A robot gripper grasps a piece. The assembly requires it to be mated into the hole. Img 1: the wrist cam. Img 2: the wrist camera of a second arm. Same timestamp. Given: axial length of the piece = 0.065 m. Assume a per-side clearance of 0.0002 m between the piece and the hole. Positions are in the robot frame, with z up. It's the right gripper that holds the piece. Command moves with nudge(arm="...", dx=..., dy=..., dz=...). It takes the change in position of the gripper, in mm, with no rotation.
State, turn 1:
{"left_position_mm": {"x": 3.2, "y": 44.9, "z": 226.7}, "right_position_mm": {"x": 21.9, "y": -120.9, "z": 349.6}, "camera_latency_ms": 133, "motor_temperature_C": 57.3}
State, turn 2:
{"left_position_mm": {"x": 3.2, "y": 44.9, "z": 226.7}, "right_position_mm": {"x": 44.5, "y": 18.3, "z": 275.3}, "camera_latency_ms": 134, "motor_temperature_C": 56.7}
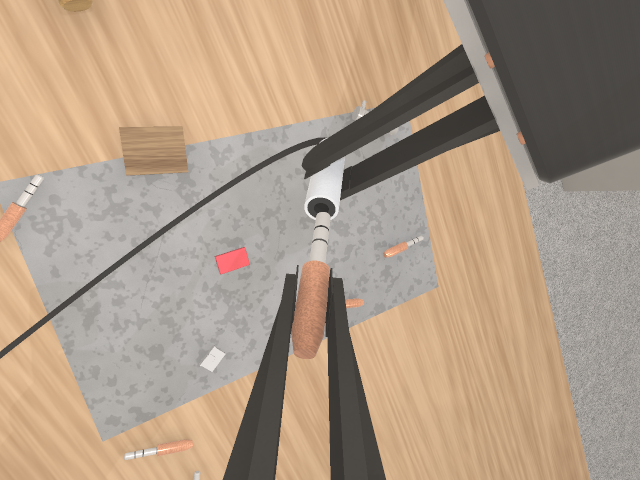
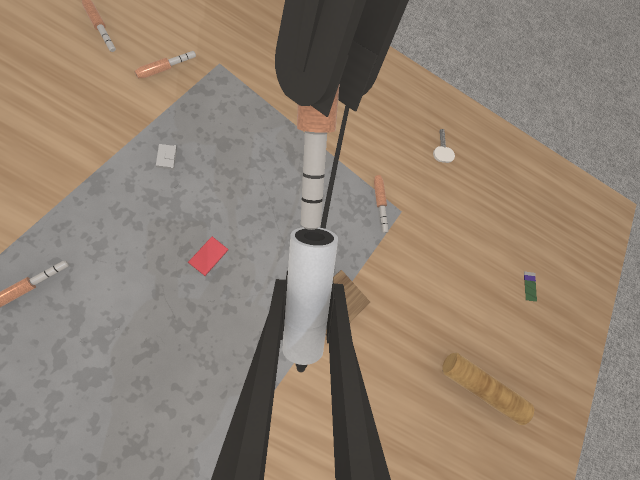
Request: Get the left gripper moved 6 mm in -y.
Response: nudge(arm="left", dx=0.0, dy=-6.0, dz=0.0)
